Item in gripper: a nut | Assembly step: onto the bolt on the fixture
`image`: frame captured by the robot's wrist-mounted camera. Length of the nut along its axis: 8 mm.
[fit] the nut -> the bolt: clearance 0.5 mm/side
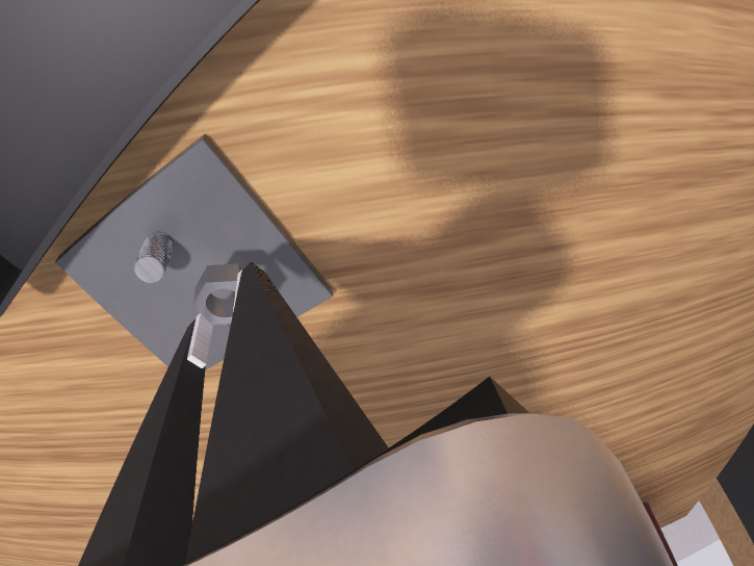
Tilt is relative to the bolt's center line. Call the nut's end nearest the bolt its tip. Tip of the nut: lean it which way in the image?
Right
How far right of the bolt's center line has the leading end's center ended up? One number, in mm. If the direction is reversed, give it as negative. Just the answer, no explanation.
23.7
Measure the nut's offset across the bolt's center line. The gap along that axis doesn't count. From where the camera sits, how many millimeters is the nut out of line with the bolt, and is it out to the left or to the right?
23.7 mm, to the right
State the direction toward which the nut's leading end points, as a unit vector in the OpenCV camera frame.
[-0.05, -0.60, 0.80]
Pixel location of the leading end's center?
(225, 285)
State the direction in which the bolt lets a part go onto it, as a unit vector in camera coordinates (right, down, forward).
[-0.01, -0.53, 0.85]
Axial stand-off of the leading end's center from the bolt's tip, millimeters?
1.0 mm
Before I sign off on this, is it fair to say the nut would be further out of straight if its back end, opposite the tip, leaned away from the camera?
Yes
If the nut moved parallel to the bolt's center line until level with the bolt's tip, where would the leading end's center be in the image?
(225, 283)
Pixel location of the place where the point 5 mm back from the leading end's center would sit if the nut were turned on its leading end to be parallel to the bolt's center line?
(224, 294)
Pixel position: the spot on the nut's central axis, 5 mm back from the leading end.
(224, 295)
